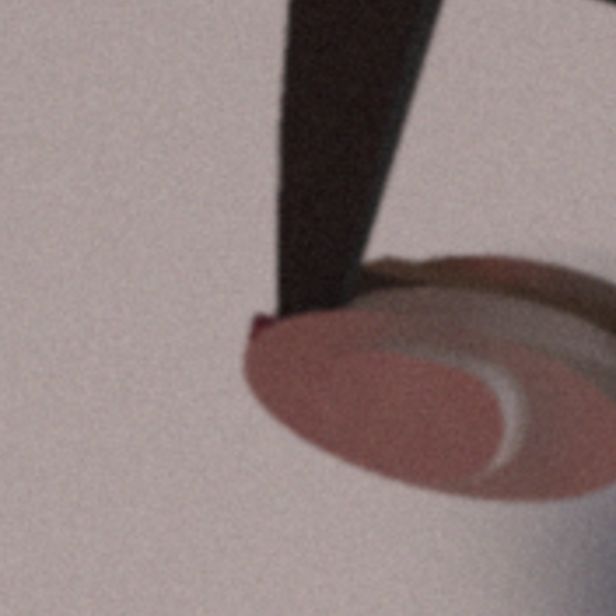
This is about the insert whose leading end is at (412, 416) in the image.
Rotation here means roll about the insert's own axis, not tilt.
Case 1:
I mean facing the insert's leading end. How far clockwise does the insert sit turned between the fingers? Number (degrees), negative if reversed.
-5
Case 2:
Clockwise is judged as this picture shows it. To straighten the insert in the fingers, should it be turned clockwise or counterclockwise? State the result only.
clockwise
